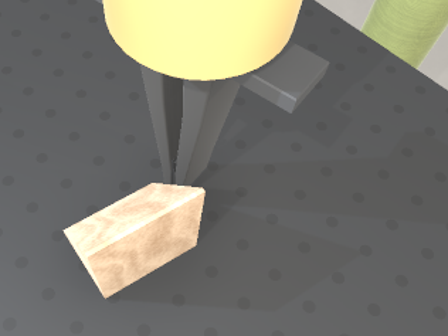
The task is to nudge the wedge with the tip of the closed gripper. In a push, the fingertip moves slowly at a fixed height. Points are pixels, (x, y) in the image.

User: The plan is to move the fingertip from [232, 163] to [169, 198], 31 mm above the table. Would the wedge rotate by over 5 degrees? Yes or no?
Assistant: No

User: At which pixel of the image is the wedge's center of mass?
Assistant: [134, 232]

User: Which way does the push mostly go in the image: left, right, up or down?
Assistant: left
